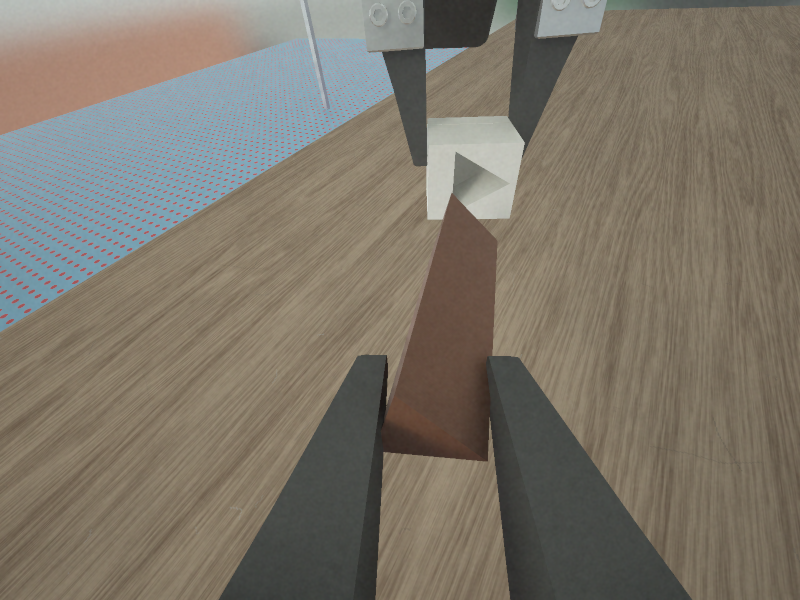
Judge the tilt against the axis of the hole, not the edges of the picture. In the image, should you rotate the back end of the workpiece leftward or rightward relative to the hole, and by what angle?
Rightward, 10°
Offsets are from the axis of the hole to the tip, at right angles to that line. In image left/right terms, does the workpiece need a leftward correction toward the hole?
No
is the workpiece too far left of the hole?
yes
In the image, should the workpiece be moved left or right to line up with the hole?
Right
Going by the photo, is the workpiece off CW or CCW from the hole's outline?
It's off 14° CW.
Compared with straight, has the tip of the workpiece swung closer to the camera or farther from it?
farther
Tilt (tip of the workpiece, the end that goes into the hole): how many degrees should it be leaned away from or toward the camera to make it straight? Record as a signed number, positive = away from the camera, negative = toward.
-4°
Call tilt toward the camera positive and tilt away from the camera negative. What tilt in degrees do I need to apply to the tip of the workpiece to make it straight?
+4°
